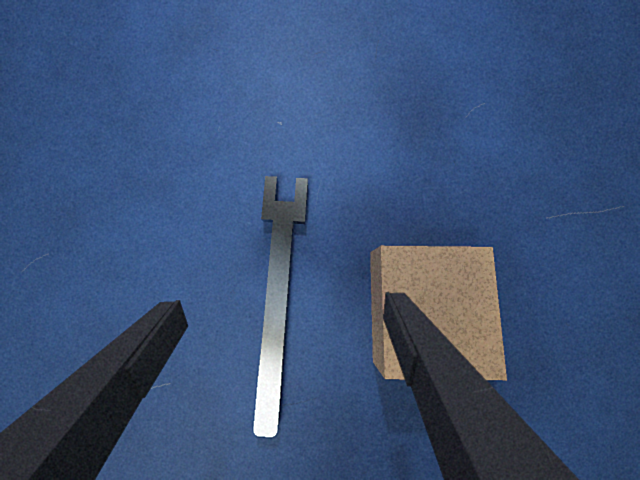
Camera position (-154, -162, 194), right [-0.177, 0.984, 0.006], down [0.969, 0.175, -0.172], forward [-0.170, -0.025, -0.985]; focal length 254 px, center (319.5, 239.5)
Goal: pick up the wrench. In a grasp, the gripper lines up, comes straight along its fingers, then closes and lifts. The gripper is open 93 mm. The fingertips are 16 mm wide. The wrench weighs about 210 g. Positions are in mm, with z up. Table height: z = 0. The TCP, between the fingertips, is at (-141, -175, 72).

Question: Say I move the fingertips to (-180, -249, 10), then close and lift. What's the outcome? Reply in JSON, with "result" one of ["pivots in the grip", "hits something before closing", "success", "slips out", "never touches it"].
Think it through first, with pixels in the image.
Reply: Open fingertips: (145, 230) and (271, 226)
Their height above the table: 10 mm
Way in: a finger hits the wrench at (272, 237).
Answer: {"result": "hits something before closing"}

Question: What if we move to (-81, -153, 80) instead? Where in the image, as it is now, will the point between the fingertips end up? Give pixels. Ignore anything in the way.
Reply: (307, 474)
